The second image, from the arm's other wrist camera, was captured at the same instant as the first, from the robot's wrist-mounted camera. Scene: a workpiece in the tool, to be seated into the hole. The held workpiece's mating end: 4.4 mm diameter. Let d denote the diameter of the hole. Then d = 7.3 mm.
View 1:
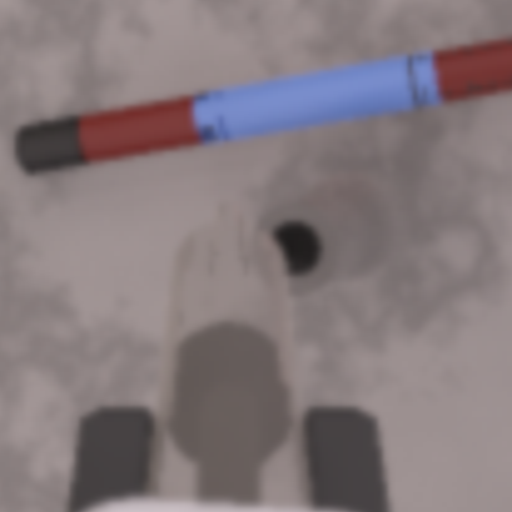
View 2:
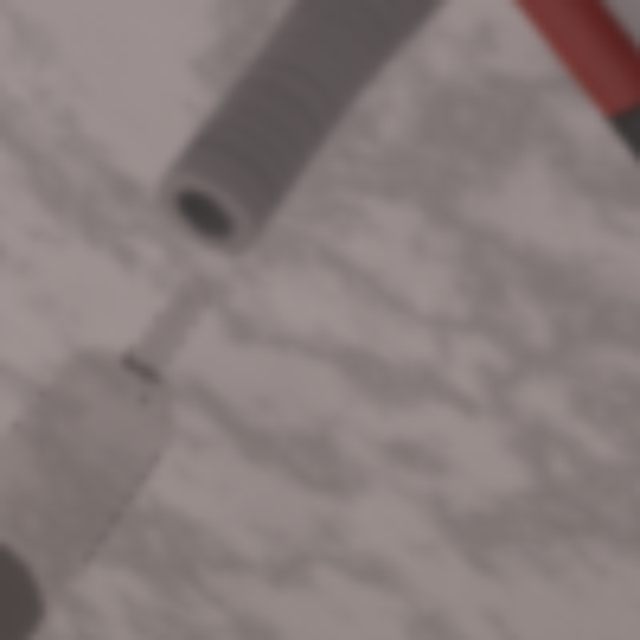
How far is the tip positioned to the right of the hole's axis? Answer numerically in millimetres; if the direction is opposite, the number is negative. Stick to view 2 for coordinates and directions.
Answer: 4.2

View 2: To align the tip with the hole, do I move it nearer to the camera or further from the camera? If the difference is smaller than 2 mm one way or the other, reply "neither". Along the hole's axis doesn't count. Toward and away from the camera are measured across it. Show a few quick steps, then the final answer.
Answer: Tip at (198, 289), hole at (204, 214)
Gap along the axis ≈ 3.2 mm
Pushed straight in, it lands at (213, 269)
Its miss has a component of 38.8 px further from the camera
Scale that way ≈ 4.62 px/mm
Offset = 38.8 / 4.62 = 8.4 mm
Final answer: nearer

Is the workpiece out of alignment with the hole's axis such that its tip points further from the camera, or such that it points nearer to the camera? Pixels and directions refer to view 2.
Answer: further
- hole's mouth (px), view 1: (294, 248)
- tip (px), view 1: (228, 214)
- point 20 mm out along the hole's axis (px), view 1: (265, 260)
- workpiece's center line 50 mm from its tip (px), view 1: (228, 384)
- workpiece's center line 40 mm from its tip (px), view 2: (31, 517)
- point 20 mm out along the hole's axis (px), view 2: (104, 351)
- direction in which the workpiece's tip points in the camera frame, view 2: [0.50, -0.44, 0.75]
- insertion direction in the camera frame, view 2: [0.58, -0.65, 0.49]
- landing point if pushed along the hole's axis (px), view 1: (233, 213)

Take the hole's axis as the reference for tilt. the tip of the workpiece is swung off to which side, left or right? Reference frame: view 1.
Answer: left

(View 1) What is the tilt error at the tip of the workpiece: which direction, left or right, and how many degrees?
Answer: Left, 12°
